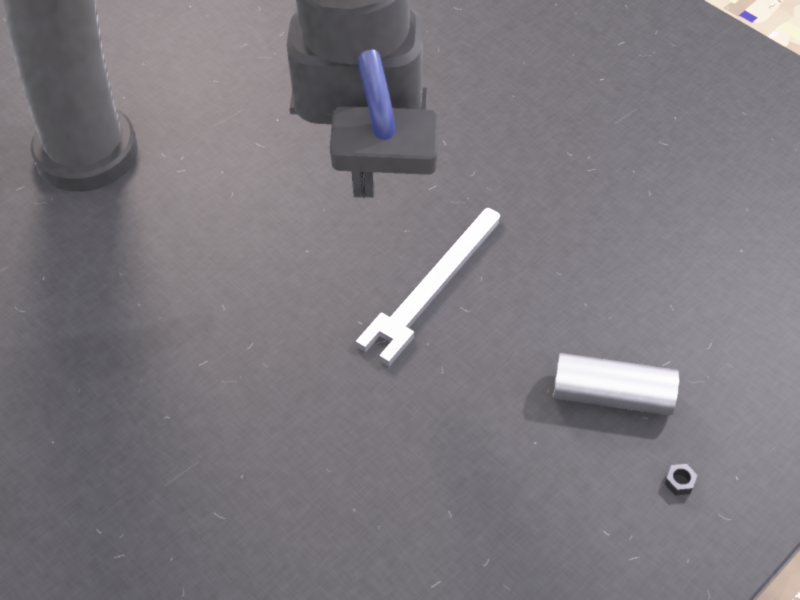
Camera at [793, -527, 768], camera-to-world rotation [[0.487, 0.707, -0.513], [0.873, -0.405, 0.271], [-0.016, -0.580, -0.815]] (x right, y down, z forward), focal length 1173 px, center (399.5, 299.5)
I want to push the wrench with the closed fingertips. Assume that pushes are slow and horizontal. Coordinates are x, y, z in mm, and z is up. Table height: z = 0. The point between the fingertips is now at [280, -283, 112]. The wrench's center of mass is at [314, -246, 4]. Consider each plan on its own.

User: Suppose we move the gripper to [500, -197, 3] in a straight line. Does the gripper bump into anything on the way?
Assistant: Yes

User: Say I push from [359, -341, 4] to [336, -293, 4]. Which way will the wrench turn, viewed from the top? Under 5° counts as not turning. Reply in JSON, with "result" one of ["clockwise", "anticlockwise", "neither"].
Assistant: {"result": "neither"}

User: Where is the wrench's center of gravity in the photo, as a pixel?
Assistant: [430, 287]
